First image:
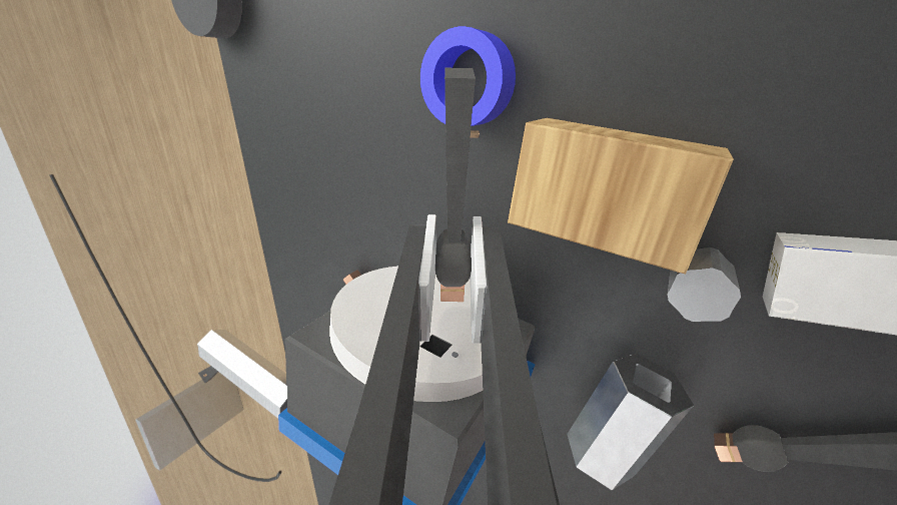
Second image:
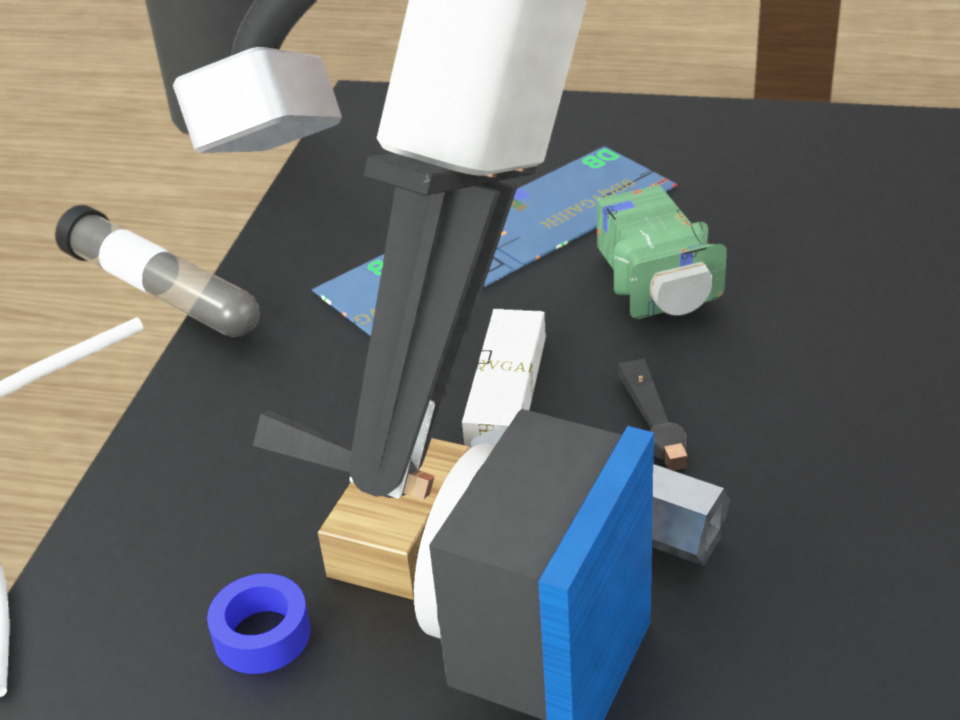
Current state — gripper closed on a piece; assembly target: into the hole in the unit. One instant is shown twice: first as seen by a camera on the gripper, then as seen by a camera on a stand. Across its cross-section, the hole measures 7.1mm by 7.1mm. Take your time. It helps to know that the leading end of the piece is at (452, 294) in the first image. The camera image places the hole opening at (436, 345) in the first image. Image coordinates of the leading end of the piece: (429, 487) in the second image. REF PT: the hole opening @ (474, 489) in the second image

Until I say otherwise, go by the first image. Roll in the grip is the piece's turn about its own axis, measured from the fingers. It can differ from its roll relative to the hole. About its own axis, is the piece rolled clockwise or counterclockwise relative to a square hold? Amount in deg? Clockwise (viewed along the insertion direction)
Counterclockwise, 2 degrees
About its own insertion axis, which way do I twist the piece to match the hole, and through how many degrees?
Clockwise, through 30 degrees.
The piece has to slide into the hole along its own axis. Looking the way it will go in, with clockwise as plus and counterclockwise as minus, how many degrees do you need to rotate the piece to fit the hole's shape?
+30°
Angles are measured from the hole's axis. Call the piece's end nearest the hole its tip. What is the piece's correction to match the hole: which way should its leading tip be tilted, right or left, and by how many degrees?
Left, 7 degrees
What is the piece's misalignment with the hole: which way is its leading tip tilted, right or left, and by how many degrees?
Right, 7 degrees
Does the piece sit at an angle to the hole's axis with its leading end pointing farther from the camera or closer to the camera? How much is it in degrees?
Farther, 7 degrees
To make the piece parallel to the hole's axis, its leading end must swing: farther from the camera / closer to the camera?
Closer
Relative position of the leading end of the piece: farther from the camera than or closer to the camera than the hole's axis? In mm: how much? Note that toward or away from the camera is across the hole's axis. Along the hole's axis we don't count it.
Farther, 5 mm
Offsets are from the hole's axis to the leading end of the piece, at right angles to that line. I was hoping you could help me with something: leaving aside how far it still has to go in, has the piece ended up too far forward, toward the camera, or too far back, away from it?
back
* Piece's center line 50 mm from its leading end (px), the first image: (457, 123)
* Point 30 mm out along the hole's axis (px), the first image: (452, 260)
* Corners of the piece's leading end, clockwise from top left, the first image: (440, 287), (463, 287), (463, 302), (440, 301)
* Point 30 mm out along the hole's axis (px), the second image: (390, 465)
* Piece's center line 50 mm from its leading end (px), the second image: (289, 438)
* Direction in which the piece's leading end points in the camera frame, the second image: [0.93, 0.31, -0.22]
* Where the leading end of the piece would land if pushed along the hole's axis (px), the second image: (474, 501)
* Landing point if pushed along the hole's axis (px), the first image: (443, 337)
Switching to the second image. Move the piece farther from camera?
No
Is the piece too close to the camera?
No.
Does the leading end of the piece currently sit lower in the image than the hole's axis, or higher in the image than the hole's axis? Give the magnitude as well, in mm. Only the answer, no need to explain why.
Lower, 3 mm
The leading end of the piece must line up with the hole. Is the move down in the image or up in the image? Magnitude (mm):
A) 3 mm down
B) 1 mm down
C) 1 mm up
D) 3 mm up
D
